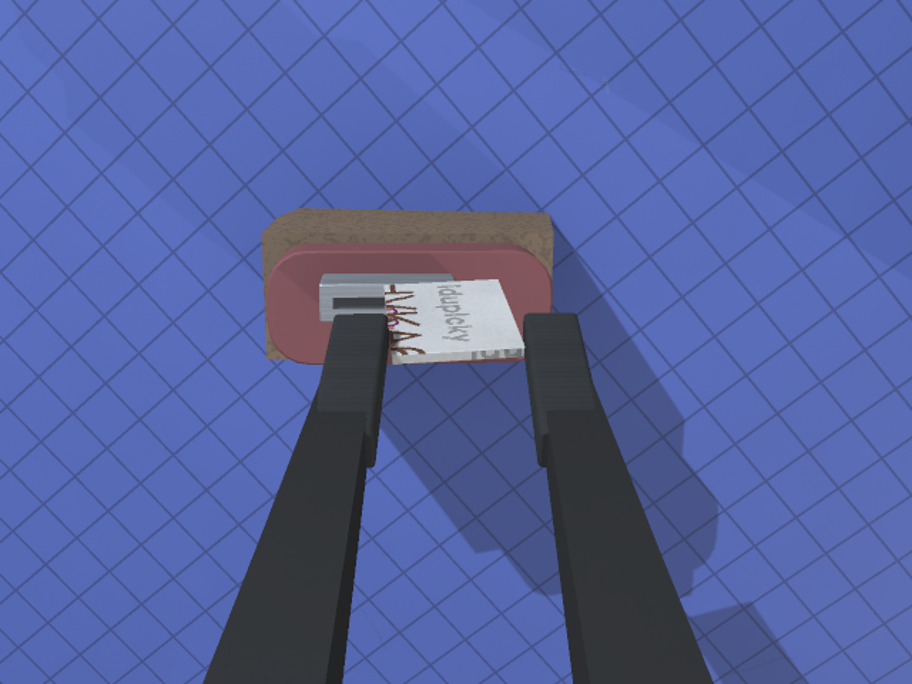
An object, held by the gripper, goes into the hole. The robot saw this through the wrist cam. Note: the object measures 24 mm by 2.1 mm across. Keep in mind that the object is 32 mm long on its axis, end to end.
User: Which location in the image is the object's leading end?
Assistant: (441, 286)

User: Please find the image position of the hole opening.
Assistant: (388, 303)

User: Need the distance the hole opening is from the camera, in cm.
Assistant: 20.2 cm

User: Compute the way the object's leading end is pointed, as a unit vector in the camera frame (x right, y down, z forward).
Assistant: [-0.11, -0.44, 0.89]

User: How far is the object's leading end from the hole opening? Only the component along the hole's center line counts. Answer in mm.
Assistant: Can't tell exactly from nearly end-on: about 0 to 20 mm. A look from the side would help.

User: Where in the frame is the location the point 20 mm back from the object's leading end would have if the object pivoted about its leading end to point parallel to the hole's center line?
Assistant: (448, 305)

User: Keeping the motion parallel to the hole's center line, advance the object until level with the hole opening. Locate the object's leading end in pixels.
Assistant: (438, 277)

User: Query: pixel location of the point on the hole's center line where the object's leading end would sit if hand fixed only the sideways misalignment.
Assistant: (389, 312)

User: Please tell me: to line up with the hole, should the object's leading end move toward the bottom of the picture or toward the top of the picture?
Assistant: Down

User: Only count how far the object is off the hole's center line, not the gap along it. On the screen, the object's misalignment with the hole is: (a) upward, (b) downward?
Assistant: (a) upward

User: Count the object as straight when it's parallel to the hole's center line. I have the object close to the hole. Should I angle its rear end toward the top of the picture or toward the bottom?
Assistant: Top

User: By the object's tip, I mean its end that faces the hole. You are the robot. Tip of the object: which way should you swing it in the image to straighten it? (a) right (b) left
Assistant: a

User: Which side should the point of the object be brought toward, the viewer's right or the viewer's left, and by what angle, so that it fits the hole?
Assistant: The viewer's right, 1.8°

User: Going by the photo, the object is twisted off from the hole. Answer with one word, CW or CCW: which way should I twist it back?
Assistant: CW

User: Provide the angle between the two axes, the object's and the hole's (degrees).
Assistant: 12.6
